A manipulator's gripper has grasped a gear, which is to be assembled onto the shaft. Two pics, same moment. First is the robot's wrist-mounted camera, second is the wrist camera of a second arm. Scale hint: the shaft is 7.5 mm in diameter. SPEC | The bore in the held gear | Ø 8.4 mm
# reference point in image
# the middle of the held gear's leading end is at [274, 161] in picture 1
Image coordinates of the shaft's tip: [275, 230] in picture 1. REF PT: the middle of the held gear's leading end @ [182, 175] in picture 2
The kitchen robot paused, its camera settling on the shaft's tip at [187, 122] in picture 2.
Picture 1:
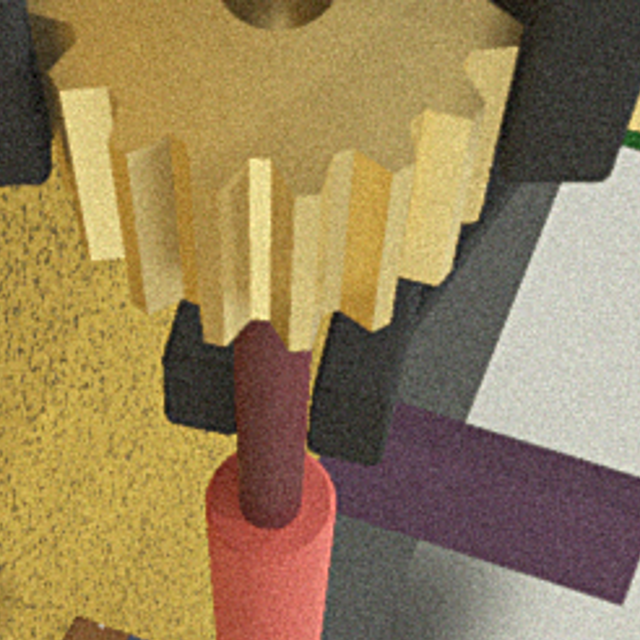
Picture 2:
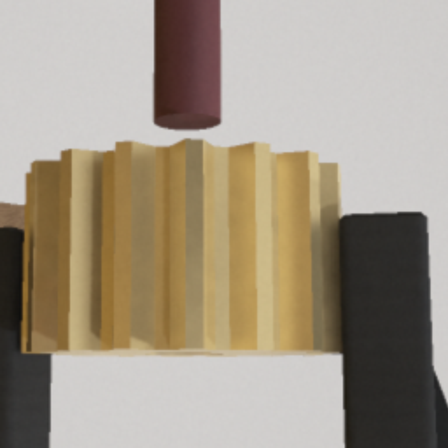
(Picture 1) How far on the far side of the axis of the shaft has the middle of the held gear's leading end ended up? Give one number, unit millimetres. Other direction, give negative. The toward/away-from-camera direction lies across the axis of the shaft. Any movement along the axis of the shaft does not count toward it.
1.9
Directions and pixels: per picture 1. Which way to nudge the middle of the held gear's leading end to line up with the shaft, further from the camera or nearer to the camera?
Nearer
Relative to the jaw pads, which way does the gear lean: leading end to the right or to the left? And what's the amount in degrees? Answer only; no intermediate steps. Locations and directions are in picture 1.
0.0°
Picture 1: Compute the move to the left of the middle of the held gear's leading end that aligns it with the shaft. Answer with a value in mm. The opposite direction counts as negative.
-0.2
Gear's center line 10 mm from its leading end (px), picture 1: [275, 71]
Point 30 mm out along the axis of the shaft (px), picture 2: [188, 400]
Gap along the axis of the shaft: 6.4 mm
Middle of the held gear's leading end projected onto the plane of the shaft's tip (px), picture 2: [182, 118]
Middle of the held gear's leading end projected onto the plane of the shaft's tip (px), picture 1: [273, 210]
